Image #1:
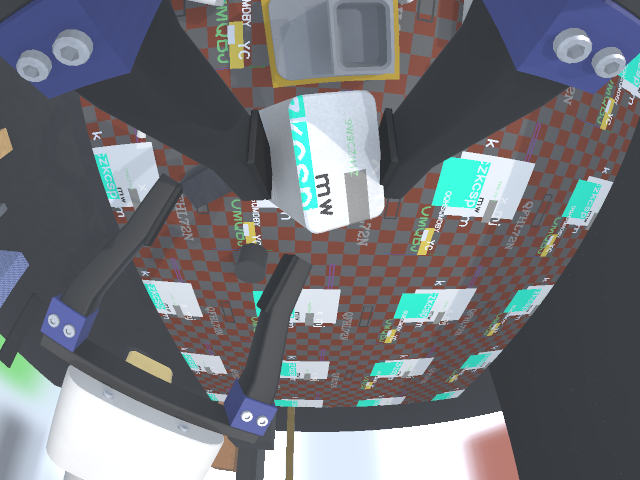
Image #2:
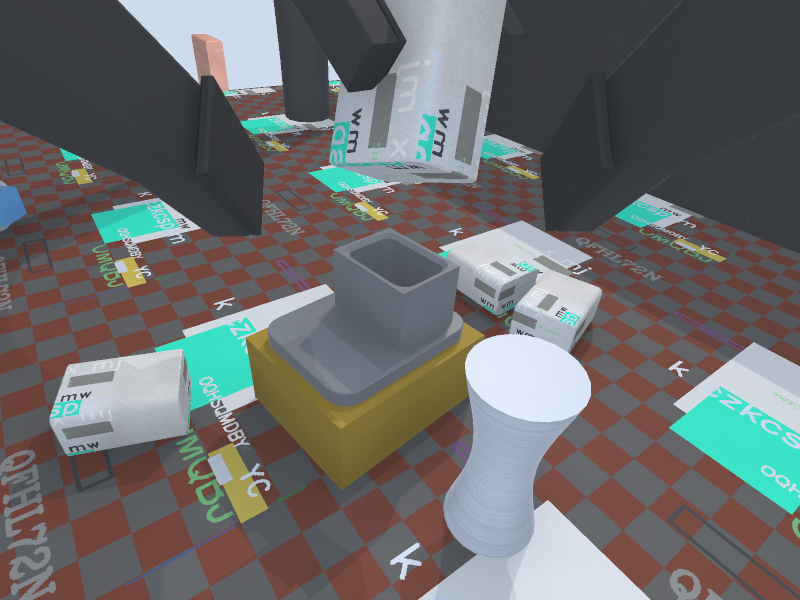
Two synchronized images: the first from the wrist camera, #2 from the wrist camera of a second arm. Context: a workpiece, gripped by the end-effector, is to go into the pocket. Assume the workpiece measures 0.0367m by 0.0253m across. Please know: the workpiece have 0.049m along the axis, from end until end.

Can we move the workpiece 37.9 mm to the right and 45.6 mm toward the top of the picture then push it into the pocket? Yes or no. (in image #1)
No. Tilt the workpiece's tail end 23° to the left and 19° toward the bottom of the picture, pivoting on its leading end. Then make that move, and slide it straight in.

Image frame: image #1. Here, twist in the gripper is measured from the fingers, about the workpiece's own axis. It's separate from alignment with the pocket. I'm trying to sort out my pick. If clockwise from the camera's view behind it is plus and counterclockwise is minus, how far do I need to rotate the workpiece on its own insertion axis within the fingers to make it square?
7°
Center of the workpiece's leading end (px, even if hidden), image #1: (285, 151)
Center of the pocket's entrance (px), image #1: (363, 34)
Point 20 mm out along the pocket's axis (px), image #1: (368, 36)
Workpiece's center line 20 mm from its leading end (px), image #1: (303, 154)
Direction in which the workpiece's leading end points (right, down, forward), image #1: [-0.40, -0.30, 0.86]
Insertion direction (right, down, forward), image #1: [-0.01, -0.64, 0.77]
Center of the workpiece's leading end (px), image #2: (400, 173)
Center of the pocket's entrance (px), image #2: (395, 257)
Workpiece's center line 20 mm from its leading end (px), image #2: (411, 98)
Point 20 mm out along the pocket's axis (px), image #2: (398, 216)
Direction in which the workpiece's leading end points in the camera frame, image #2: [-0.15, 0.98, 0.09]
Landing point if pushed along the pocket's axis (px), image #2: (390, 344)
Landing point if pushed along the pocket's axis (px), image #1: (294, 110)
